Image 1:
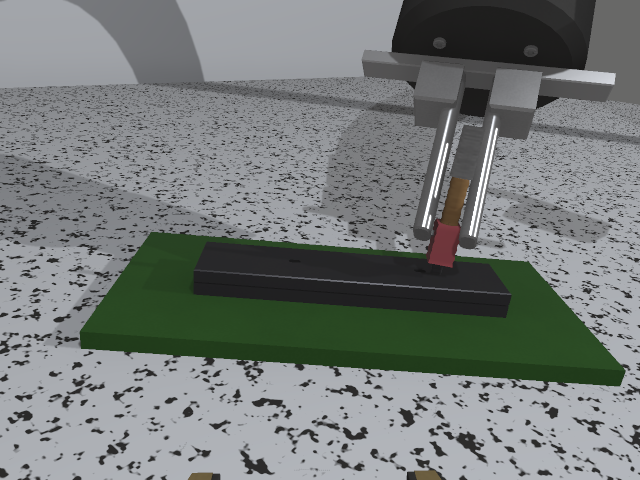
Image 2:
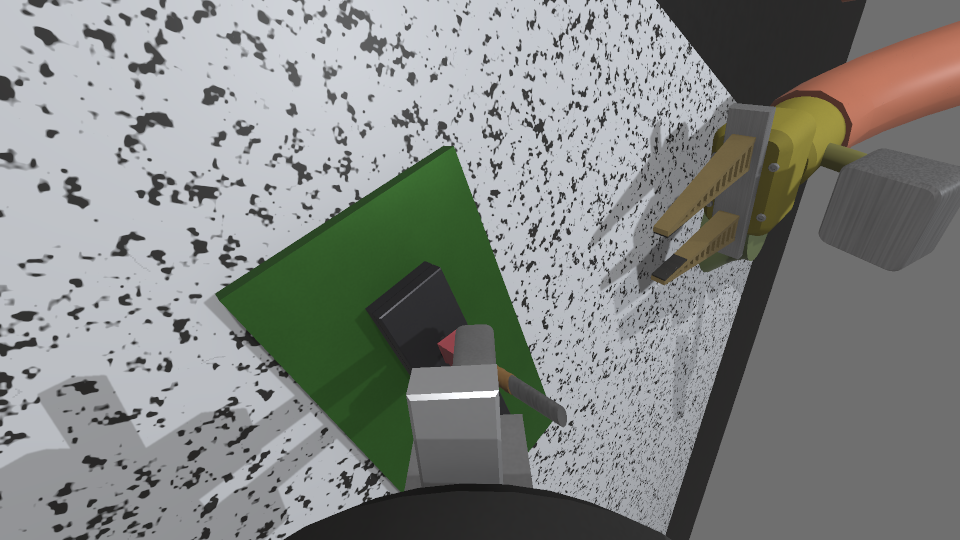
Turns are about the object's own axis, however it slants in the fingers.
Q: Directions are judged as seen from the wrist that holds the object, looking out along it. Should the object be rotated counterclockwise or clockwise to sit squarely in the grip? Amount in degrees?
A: 13.5° clockwise
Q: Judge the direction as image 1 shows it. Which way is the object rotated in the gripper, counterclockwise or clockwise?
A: counterclockwise
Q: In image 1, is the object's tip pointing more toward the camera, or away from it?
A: away
